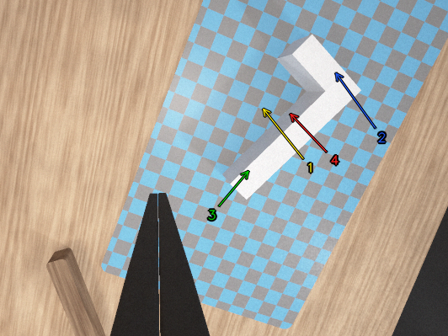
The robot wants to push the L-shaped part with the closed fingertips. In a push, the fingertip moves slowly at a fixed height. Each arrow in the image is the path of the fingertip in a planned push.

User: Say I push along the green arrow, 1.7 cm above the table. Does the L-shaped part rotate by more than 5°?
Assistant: No.
